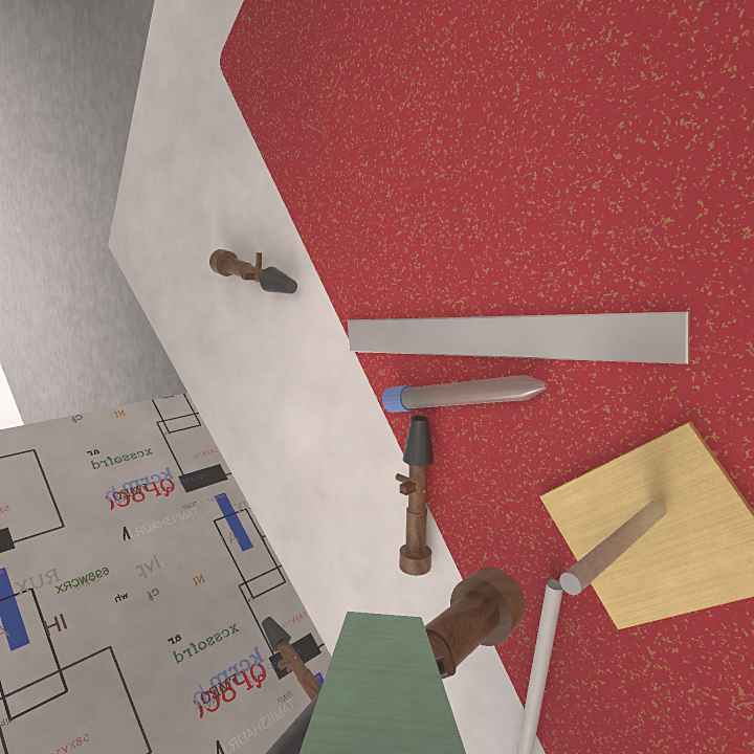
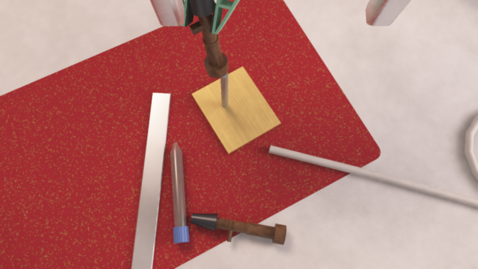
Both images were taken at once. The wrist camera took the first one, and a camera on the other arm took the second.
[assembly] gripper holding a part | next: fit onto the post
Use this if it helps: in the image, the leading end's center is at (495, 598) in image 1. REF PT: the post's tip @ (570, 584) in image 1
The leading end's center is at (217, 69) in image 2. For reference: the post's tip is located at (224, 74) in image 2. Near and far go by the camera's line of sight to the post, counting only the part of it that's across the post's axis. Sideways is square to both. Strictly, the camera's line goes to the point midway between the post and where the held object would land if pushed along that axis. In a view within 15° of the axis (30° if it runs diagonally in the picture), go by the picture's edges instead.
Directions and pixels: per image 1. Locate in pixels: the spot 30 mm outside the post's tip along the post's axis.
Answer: (506, 639)

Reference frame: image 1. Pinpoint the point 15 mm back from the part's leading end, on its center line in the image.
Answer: (467, 623)

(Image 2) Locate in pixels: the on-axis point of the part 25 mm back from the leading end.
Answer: (211, 44)

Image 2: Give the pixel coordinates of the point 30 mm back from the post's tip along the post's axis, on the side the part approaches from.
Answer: (223, 54)

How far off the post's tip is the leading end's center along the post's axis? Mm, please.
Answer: 22.8 mm

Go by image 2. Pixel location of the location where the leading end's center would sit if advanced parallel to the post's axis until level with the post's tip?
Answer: (218, 83)

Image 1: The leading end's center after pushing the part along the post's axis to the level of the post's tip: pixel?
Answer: (543, 562)

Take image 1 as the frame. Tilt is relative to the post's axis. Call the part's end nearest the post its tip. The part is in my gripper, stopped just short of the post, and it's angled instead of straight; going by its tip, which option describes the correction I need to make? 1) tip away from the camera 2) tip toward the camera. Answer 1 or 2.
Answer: 2

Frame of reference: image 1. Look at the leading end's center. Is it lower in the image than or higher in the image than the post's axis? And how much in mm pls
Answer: 8.1 mm higher

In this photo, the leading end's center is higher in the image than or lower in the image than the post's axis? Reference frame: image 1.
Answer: Higher

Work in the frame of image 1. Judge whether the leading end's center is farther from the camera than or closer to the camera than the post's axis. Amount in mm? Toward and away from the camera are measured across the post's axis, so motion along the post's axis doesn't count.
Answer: 2.3 mm farther
